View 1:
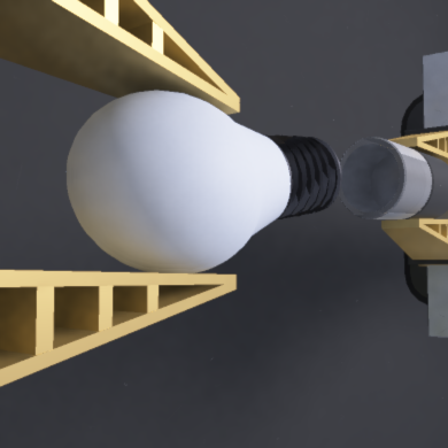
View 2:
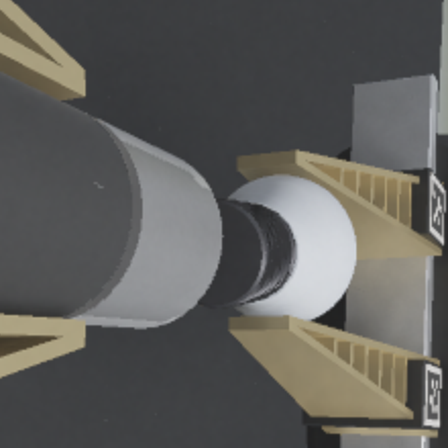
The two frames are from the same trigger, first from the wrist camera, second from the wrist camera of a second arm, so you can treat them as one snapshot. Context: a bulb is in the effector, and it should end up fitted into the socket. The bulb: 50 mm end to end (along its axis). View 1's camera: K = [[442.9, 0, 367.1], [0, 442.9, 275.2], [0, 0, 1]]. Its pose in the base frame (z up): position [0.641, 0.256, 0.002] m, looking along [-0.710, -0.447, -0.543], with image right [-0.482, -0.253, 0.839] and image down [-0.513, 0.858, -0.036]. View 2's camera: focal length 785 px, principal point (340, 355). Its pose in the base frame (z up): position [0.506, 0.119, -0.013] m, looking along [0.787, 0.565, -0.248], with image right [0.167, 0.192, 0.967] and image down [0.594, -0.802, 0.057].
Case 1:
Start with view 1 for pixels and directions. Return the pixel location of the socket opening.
(369, 178)

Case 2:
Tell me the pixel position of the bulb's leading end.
(313, 174)

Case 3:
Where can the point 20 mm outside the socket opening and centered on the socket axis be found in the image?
(326, 170)

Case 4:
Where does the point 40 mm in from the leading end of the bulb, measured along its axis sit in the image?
(146, 188)

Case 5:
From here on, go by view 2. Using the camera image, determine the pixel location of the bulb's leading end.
(214, 254)

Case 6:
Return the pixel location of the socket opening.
(144, 240)

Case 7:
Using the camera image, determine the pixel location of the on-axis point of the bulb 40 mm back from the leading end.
(289, 250)

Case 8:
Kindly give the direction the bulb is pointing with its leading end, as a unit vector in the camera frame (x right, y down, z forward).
[-0.22, 0.14, -0.96]

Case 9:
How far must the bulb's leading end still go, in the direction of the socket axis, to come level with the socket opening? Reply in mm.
22.6 mm

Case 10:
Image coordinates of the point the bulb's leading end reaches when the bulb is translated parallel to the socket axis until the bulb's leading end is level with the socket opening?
(131, 231)

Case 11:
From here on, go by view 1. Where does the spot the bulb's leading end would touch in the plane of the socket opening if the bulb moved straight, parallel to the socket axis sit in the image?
(363, 183)

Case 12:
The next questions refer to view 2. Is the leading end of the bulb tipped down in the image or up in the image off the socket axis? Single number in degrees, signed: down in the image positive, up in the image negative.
7

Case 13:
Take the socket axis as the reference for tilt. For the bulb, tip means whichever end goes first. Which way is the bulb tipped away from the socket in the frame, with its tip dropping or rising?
dropping

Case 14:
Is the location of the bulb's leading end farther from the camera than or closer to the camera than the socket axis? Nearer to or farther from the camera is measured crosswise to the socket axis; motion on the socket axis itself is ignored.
farther

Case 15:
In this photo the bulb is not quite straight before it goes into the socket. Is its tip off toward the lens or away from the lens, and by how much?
Toward the lens, 6°

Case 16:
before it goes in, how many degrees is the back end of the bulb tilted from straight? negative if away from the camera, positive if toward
-6°

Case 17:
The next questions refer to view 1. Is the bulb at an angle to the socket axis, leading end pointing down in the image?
no
